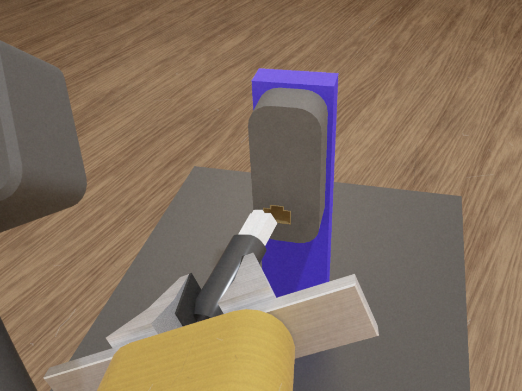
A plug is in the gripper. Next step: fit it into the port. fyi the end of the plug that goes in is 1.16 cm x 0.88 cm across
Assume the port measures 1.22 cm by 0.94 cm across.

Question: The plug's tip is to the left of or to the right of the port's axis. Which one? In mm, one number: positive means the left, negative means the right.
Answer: 5.4
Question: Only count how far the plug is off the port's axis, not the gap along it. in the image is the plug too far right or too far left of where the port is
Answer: too far left
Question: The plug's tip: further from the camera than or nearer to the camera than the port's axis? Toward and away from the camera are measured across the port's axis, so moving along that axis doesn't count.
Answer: Nearer
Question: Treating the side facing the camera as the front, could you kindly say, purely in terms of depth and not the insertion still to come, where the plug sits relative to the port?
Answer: In front of it
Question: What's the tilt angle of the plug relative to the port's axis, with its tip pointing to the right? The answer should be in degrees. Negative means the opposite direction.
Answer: 7
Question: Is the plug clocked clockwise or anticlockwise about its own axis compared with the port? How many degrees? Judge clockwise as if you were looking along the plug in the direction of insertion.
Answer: Anticlockwise, 24°
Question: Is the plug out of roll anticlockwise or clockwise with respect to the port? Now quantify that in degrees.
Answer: Anticlockwise, 24°
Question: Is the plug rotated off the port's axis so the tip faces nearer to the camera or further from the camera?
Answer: Nearer
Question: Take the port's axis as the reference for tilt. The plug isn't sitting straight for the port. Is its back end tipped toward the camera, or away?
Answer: Away
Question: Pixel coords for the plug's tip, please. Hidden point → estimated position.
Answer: (263, 217)
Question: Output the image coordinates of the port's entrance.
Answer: (277, 216)
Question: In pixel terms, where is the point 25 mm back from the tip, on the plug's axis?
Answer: (239, 261)
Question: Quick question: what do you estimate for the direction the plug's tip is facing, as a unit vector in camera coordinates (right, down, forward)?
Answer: [0.41, -0.72, 0.56]
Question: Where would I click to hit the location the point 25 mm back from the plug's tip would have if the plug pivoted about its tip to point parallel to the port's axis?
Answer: (249, 254)
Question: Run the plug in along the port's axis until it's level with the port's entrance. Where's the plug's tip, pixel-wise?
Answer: (269, 204)
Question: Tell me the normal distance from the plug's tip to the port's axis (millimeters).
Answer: 7.4 mm
